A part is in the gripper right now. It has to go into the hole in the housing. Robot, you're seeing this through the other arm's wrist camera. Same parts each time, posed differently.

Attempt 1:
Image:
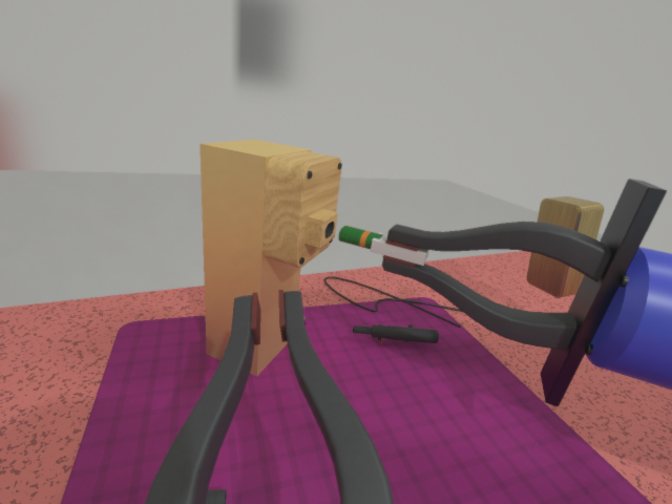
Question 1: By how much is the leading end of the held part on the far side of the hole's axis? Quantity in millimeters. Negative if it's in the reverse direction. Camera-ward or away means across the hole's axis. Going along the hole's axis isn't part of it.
0.0

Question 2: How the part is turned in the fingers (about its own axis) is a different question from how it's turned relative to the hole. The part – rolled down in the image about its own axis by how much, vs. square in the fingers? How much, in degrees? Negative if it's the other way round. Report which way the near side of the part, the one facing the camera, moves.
0
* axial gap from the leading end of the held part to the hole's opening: 8.0 mm

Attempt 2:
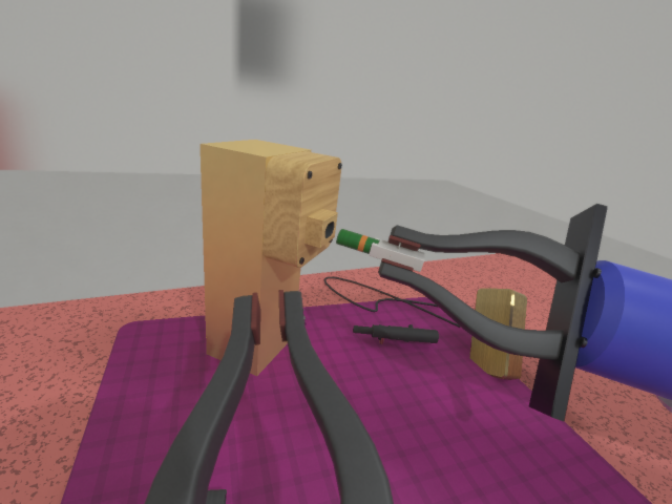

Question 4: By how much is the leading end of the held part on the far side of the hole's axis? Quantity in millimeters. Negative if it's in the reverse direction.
-1.5

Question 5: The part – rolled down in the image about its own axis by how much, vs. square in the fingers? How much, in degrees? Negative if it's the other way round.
+31
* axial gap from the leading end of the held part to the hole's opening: 7.0 mm

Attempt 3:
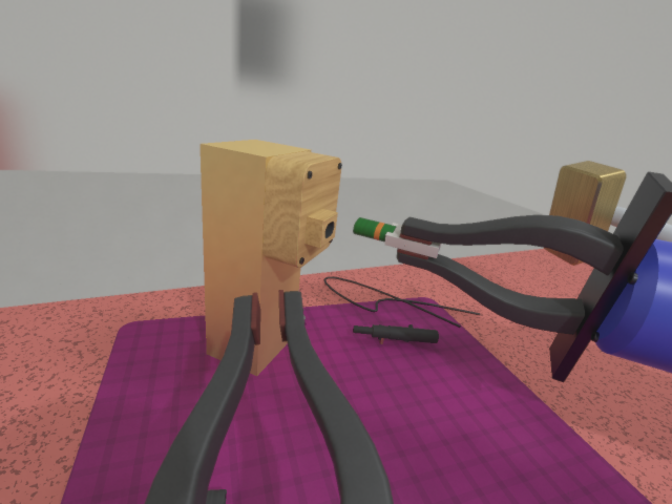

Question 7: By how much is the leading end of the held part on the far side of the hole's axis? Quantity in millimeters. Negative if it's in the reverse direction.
+7.3

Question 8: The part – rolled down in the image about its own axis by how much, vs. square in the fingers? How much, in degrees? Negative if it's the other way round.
+3
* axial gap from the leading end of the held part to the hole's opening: 13.0 mm
